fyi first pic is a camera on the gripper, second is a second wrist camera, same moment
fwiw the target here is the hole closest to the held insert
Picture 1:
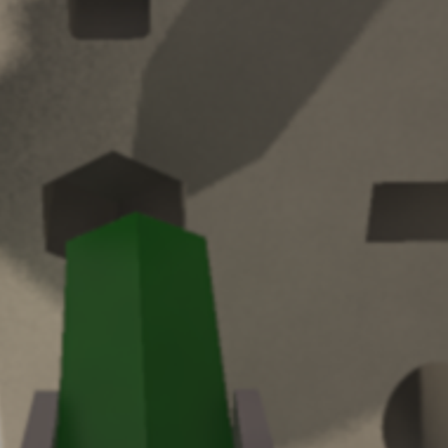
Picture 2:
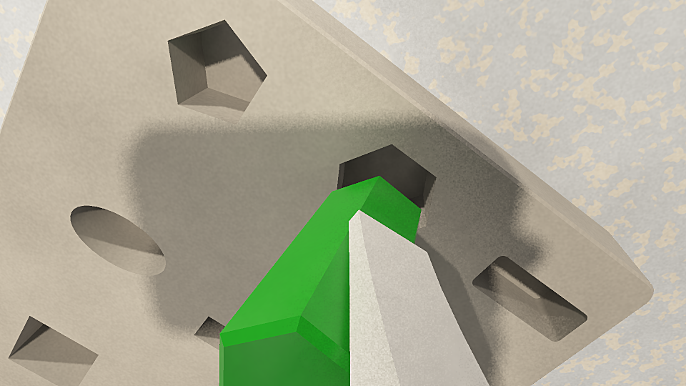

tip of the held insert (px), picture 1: [136, 257]
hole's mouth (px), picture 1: [114, 218]
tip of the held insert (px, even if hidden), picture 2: [373, 221]
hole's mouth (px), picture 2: [383, 195]
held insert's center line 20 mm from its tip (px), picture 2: [346, 278]
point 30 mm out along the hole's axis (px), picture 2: [376, 291]
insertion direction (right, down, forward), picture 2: [0.11, -0.43, 0.90]
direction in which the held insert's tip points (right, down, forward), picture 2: [0.25, -0.35, 0.90]
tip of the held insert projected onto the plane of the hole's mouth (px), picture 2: [375, 205]
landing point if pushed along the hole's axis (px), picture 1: [135, 217]
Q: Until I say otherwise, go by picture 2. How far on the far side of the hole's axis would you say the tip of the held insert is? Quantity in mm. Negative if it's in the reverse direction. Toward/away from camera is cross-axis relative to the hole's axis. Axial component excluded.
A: 2.3
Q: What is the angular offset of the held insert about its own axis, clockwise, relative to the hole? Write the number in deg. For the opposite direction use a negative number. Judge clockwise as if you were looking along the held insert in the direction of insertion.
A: 0
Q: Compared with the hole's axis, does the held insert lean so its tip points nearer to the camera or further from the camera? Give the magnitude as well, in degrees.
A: 4° further
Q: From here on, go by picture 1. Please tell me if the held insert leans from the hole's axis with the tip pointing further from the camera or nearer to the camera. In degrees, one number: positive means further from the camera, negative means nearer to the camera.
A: -9
